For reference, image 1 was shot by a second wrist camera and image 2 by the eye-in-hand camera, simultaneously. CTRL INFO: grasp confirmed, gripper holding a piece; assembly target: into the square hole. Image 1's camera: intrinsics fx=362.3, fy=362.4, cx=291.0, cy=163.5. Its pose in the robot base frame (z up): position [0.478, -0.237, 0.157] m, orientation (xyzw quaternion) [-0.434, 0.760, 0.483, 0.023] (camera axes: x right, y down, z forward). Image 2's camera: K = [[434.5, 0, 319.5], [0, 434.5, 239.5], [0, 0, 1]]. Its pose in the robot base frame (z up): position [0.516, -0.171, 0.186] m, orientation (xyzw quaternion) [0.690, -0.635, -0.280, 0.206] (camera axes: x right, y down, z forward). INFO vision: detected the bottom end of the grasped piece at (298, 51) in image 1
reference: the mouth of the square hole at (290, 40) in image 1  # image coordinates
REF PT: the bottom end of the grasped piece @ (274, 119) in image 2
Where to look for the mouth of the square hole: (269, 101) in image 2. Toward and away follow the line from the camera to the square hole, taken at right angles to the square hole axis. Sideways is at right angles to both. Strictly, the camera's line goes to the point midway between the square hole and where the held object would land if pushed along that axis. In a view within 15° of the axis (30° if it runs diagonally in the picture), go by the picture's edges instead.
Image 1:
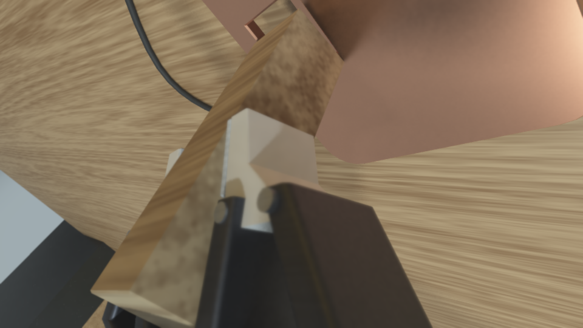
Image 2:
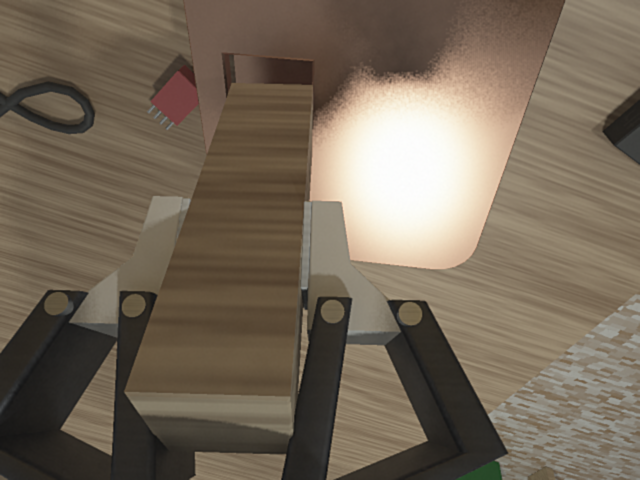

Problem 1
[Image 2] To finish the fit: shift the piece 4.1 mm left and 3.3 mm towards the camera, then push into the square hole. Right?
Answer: No. Tilt the piece's tail end 8 deg left and 2 deg towards the camera, pivoting on its tip. Then make that move, and guide it straight in.
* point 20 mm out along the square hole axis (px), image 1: (264, 70)
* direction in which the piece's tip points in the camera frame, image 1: [0.32, -0.76, 0.57]
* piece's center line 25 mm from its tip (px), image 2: (266, 164)
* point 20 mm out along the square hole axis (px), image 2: (255, 128)
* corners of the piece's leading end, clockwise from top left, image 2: (233, 83), (311, 85), (311, 151), (242, 149)
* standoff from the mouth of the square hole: 2.6 mm
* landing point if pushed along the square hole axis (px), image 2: (276, 116)
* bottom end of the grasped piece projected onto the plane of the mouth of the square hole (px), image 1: (301, 48)
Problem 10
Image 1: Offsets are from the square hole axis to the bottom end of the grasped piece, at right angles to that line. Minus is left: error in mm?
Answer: 5.2 mm
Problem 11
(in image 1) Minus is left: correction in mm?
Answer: -5.2 mm
